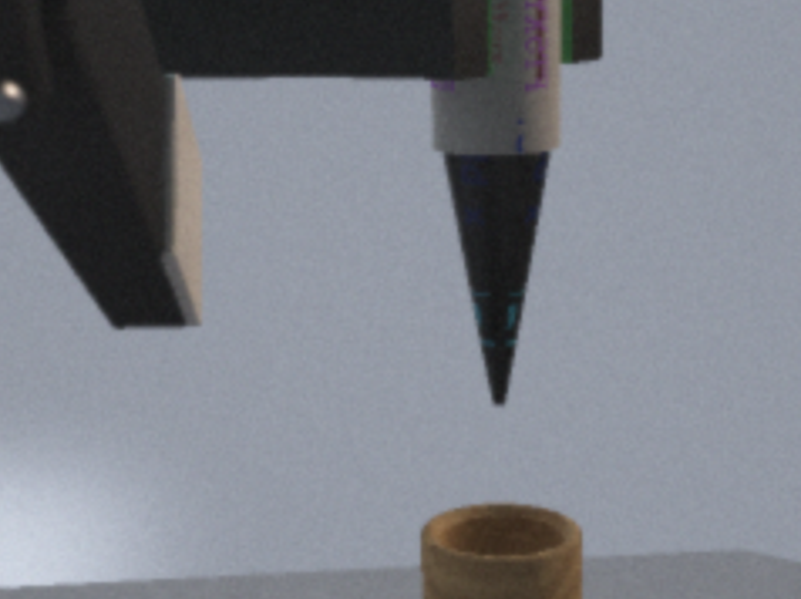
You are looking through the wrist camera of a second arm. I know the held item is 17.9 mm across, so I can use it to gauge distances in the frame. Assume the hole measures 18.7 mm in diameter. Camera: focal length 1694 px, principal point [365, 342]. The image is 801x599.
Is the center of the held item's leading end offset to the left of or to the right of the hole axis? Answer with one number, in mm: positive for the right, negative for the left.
0
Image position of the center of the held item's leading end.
[499, 404]
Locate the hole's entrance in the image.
[501, 529]
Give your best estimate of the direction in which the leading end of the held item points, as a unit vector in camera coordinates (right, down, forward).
[0.03, 0.97, 0.25]
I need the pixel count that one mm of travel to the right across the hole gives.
6.8
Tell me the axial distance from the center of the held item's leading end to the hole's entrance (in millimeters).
19 mm
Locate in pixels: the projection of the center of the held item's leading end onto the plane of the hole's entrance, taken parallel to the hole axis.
[499, 529]
